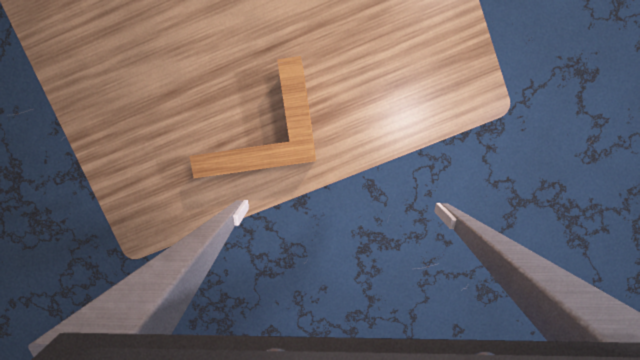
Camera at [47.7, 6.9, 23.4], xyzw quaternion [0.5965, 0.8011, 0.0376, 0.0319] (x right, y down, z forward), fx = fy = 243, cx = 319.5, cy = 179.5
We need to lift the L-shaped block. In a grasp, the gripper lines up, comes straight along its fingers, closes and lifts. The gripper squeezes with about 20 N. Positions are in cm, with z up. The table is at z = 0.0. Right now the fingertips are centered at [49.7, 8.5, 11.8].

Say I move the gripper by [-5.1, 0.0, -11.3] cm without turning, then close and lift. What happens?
A finger hits the L-shaped block on the way in.

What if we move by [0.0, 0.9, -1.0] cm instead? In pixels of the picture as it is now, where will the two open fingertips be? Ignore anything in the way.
[270, 205] and [441, 207]

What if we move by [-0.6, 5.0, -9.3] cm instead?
[337, 192] and [441, 194]

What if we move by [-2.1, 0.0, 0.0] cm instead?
[260, 161] and [449, 164]

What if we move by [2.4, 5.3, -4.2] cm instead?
[334, 247] and [469, 249]

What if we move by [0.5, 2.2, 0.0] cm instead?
[290, 226] and [475, 229]

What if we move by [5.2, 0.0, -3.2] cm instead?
[242, 271] and [383, 273]

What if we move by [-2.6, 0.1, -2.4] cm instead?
[273, 153] and [430, 155]

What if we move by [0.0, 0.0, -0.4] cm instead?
[251, 202] and [430, 205]
